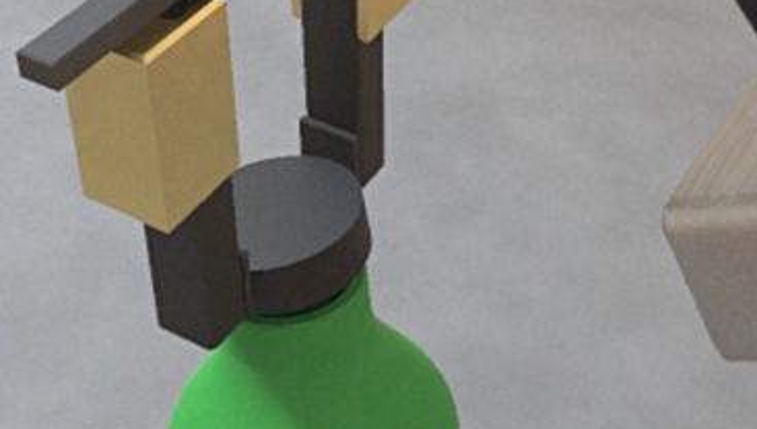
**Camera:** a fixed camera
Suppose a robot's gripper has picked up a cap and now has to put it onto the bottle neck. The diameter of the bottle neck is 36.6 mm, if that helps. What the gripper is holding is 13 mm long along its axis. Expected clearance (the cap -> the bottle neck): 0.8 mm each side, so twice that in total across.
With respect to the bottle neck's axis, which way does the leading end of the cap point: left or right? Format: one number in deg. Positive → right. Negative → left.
4.6

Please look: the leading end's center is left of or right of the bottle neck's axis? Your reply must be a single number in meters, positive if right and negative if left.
-0.0007

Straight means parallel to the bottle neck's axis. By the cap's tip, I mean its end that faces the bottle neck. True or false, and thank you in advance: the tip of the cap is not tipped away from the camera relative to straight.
False

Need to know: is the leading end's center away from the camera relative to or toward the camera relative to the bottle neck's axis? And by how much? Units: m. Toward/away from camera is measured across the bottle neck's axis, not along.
Away, 0.0001 m
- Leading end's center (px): (283, 254)
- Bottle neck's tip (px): (289, 277)
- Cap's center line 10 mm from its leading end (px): (274, 220)
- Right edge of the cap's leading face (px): (371, 233)
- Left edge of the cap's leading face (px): (194, 274)
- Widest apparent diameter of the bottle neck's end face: 150 px
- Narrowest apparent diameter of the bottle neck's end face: 90 px
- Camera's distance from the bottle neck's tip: 33.0 cm
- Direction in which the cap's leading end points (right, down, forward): [0.15, 0.85, 0.51]
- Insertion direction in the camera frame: [0.08, 0.88, 0.47]
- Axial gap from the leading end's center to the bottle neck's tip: 0.0067 m
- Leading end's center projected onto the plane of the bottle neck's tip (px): (286, 277)
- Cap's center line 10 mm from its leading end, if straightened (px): (278, 218)
